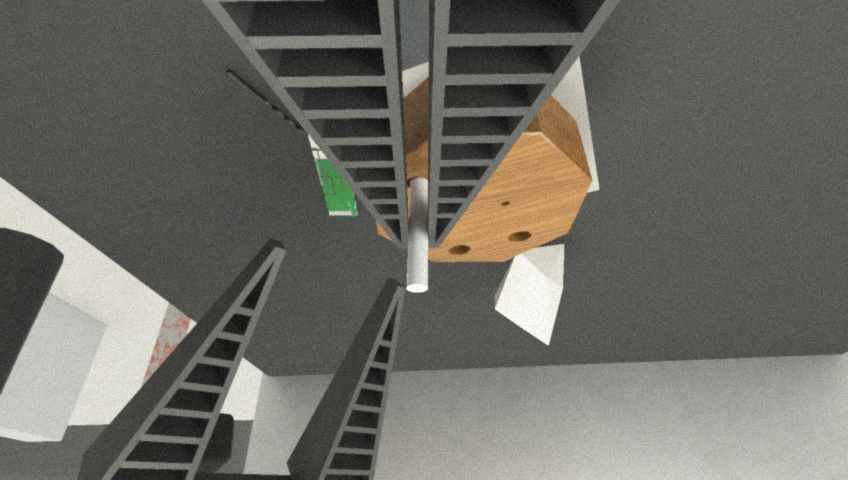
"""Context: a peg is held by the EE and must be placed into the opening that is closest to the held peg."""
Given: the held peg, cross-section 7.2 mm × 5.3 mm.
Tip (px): (419, 182)
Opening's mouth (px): (414, 183)
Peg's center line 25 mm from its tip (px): (418, 230)
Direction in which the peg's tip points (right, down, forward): [0.01, -0.81, 0.59]
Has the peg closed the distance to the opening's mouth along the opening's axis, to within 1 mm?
Yes
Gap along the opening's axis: 0.3 mm
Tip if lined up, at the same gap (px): (414, 183)
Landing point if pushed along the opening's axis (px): (419, 181)
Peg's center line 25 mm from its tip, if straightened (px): (419, 232)
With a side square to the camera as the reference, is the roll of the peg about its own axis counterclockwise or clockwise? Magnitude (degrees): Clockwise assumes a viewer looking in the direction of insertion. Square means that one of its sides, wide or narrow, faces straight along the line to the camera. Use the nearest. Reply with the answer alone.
1.2° counterclockwise
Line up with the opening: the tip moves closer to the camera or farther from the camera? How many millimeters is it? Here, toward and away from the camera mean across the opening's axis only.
0.9 mm farther
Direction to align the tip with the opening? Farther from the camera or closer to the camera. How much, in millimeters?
0.9 mm farther
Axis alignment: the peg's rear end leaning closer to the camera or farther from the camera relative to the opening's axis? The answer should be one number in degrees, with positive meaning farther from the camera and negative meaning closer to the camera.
-3.0
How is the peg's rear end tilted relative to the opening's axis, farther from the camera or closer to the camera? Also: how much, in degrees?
3.0° closer
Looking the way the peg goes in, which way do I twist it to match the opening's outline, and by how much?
Counterclockwise, 22.8°
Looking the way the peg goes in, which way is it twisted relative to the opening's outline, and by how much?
Clockwise, 22.8°
